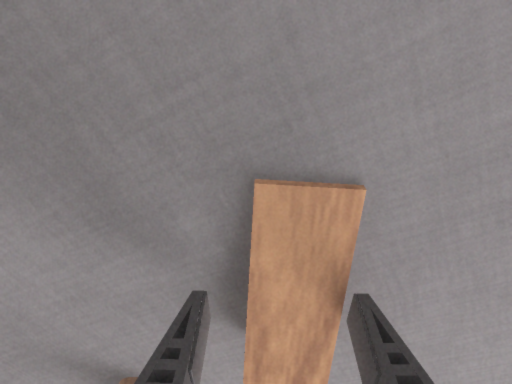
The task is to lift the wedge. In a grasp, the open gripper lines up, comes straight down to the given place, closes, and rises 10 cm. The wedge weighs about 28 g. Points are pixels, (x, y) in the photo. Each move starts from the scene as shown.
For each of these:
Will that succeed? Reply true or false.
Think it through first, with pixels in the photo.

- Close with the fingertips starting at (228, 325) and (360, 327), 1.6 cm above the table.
Way in: clear.
The fingers overlap it by 0.3 cm from their tips.
Width at the pads: 3.7 cm
Once gripped, the pads press on it about 5° from head-on.
Weight: about 28 g
Center of mass: (291, 308), 0.4 cm horizontally from the middle of where it's gripped
The pads can hold that.
Answer: true

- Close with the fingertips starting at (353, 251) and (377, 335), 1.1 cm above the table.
Way in: clear.
The fingers overlap it by 0.1 cm from their tips.
They meet a corner or a slope.
That's too steep for friction to hold.
Answer: false

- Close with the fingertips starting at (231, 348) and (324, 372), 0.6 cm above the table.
Way in: clear.
The fingers overlap it by 1.8 cm from their tips.
They only catch its edge, so the first finger pushes it aside.
Answer: false

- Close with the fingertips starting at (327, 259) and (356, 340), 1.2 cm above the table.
Way in: clear.
The fingers overlap it by 0.6 cm from their tips.
They meet a corner or a slope.
That's too steep for friction to hold.
Answer: false

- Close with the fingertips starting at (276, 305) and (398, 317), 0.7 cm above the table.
Way in: a finger hits the wedge at (273, 339).
Answer: false
